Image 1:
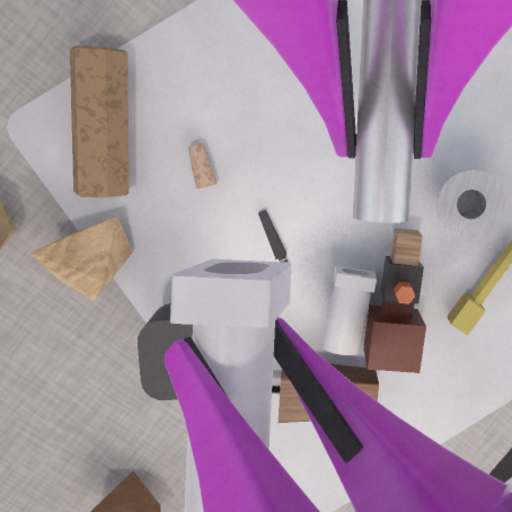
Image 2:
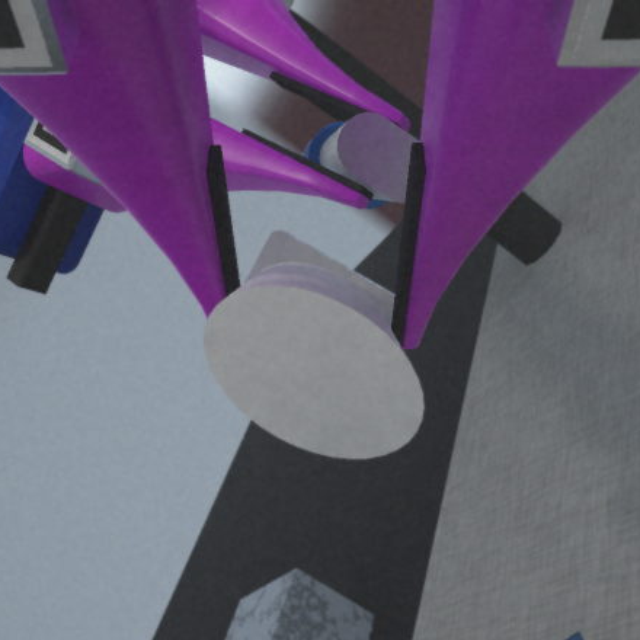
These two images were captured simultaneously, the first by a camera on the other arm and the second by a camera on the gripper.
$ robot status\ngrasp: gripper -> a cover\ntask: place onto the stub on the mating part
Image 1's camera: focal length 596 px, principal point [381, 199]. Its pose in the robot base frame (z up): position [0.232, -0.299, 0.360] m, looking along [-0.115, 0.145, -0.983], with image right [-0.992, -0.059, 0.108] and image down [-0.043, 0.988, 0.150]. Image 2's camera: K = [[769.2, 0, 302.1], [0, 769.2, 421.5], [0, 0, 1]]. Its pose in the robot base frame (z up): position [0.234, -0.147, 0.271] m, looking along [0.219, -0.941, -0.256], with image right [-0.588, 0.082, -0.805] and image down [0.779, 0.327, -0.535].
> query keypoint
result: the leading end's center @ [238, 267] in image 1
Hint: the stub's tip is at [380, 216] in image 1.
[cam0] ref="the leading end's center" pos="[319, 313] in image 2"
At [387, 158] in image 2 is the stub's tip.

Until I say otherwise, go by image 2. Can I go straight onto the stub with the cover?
Not yet. Tilt the cover's tail end 4° right and 2° toward the bottom of the picture, pivoting on its leading end. Turn it 3° clockwise, as seen from its tail end. Shift the cover 11.7 mm right and 23.9 mm toward the top of the picture. Then guide it straight on.
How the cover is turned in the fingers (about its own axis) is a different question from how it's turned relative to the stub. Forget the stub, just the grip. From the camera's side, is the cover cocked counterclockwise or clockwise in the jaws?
clockwise
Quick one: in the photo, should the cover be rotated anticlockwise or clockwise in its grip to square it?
It should be rotated anticlockwise in its grip.
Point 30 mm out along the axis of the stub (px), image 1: [371, 372]
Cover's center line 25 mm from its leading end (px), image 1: [232, 398]
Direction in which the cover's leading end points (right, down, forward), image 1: [0.05, -1.00, -0.01]
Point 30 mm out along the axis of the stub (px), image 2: [419, 150]
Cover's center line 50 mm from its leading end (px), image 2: [314, 374]
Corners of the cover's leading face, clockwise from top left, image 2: [277, 226], [413, 305], [359, 396], [226, 322]
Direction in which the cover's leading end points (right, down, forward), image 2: [0.03, -0.25, 0.97]
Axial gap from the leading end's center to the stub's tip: 11.4 mm
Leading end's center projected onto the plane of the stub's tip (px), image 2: [315, 303]
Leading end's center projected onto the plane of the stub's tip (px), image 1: [240, 208]
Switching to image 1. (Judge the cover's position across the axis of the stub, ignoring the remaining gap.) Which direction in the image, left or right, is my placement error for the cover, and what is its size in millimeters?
Left, 26.2 mm
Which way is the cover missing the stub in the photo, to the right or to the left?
It's missing it to the left.
